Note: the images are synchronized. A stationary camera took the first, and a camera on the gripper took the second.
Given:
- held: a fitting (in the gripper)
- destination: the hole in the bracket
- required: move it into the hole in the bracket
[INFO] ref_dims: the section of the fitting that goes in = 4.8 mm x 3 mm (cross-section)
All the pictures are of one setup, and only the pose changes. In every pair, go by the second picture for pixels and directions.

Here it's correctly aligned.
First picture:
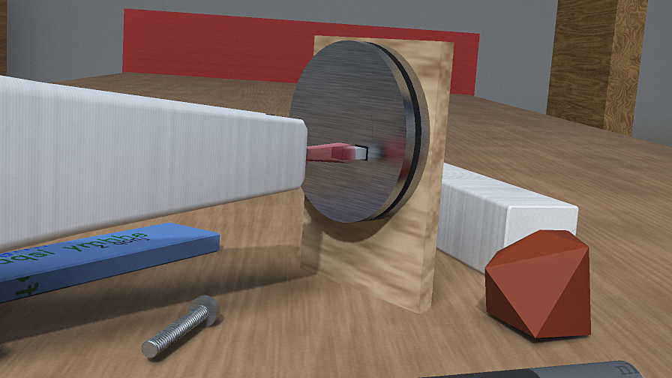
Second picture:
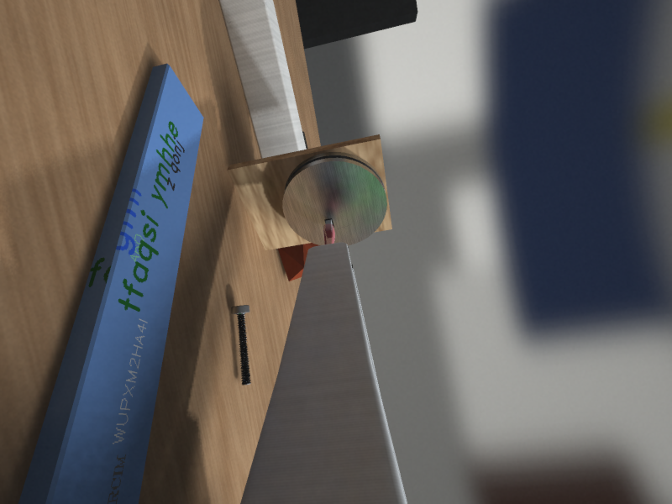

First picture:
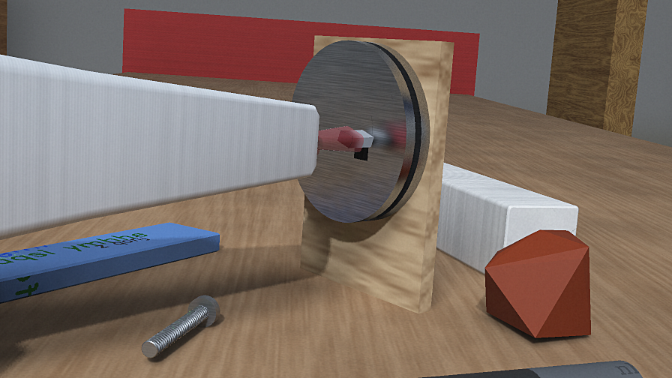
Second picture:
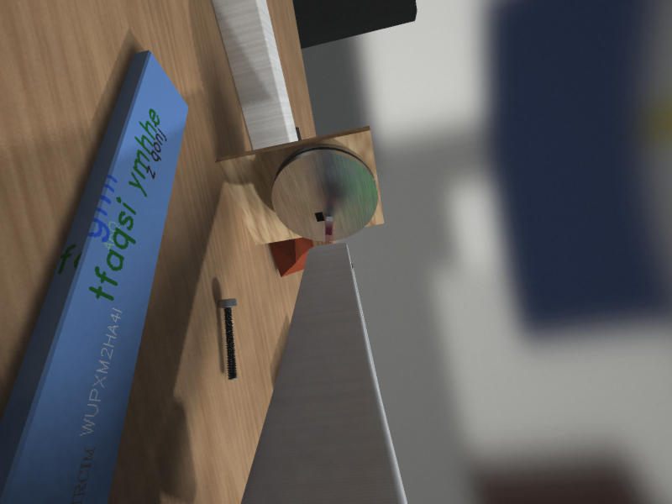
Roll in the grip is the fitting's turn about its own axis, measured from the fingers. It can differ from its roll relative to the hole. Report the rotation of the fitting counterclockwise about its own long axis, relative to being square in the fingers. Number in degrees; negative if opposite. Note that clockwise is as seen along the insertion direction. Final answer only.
-18
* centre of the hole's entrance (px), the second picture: [319, 216]
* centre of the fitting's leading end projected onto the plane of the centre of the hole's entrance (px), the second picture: [328, 219]
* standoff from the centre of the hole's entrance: 0 mm

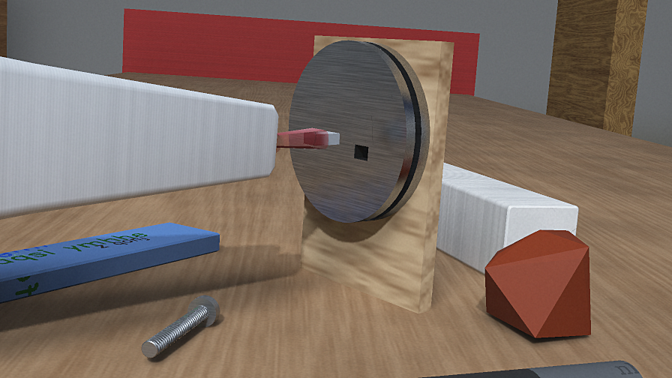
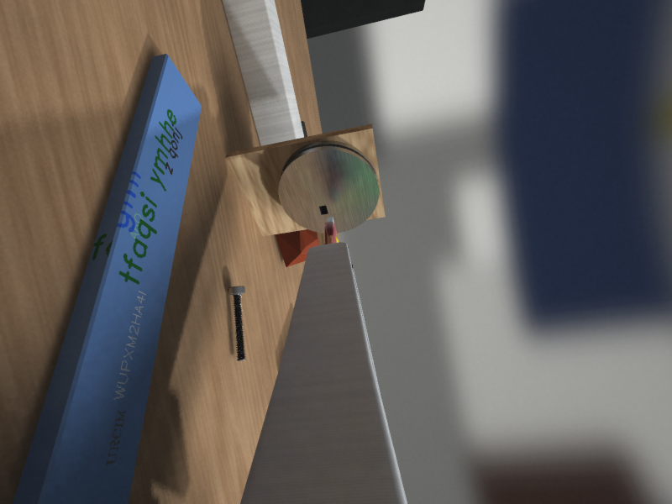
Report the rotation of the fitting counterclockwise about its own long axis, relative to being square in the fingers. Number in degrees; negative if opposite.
0
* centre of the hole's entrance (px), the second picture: [323, 210]
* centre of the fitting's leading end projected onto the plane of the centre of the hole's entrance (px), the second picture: [331, 208]
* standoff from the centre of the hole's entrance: 10 mm
